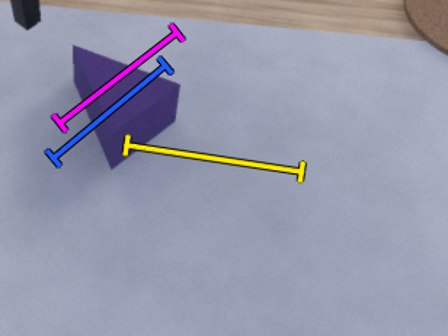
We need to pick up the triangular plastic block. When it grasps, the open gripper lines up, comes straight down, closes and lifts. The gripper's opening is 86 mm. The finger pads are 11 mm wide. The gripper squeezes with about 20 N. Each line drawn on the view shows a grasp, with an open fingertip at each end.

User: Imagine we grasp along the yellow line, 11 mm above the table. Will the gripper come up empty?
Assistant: Yes
